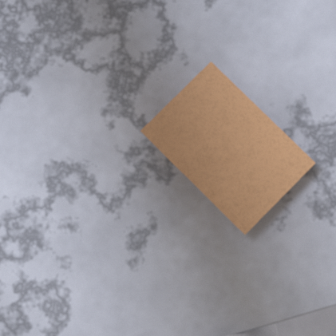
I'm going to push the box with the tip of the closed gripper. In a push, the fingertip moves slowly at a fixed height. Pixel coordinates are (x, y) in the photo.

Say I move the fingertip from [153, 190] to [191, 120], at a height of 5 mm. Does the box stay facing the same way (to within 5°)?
No
